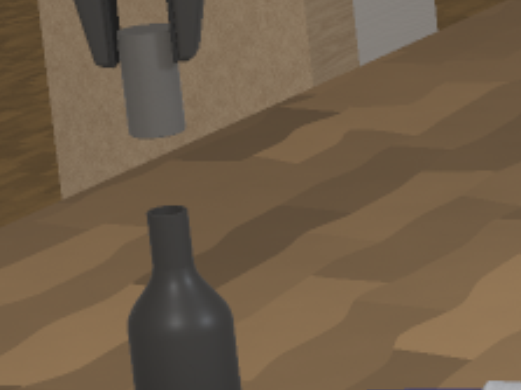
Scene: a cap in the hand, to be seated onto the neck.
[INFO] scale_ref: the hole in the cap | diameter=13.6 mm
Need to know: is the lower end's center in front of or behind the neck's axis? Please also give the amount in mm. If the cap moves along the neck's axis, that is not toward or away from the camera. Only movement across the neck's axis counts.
Can't tell exactly from this view: somewhere between 3.0 mm in front and 9.0 mm behind. A closer look or another angle would help.
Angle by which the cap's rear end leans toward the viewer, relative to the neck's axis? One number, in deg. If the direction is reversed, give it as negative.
0
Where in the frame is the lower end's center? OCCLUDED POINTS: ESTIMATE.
(157, 131)
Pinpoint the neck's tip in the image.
(166, 210)
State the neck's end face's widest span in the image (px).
42 px
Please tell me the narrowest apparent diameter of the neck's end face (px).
11 px
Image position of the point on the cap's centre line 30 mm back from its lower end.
(145, 32)
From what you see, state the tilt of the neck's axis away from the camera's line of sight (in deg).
75 degrees
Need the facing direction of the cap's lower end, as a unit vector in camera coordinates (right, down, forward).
[0.12, 0.99, 0.09]
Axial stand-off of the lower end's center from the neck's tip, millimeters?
24.0 mm
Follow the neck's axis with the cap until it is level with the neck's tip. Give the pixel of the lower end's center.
(166, 210)
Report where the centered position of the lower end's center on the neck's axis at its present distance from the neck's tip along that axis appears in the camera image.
(157, 131)
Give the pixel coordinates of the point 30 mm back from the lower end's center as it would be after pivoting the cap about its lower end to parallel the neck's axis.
(145, 32)
